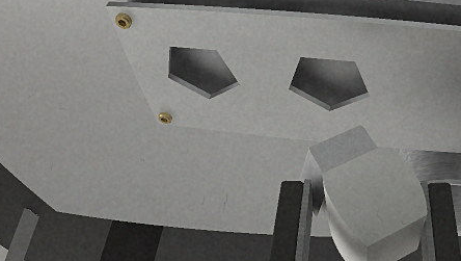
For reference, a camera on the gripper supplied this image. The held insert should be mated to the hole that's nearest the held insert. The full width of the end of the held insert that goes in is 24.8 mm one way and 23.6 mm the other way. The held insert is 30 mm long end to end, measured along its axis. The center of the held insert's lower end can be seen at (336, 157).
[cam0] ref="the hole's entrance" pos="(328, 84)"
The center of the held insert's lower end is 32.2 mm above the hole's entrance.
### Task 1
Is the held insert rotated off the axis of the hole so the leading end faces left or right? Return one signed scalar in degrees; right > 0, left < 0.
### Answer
-34

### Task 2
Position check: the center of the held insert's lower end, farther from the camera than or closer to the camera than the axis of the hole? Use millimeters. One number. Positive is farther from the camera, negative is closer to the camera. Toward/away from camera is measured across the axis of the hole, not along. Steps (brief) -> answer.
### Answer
Leading end at (336, 157), hole at (328, 84)
Gap along the axis ≈ 32.2 mm
Pushed straight in, it lands at (348, 69)
Its miss has a component of 17.3 px closer to the camera
Scale that way ≈ 2.05 px/mm
Offset = 17.3 / 2.05 = 8.4 mm
Final answer: -8.4

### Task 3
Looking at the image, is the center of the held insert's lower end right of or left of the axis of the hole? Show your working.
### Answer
Leading end at (336, 157), hole at (328, 84)
Gap along the axis ≈ 32.2 mm
Pushed straight in, it lands at (348, 69)
Its miss has a component of 17.3 px right
Scale that way ≈ 3.11 px/mm
Offset = 17.3 / 3.11 = 5.6 mm
Final answer: Right
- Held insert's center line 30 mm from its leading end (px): (394, 246)
